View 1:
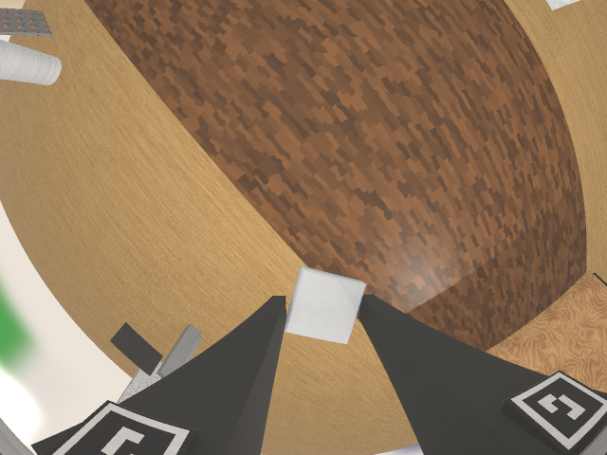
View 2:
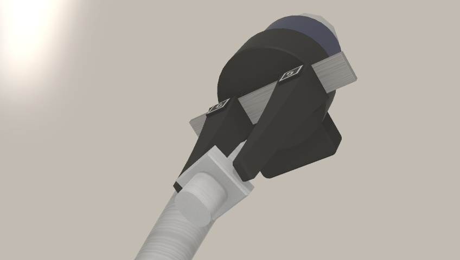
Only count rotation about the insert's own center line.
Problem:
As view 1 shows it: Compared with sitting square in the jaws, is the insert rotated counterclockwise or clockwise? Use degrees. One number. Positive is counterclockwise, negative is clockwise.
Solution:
-16
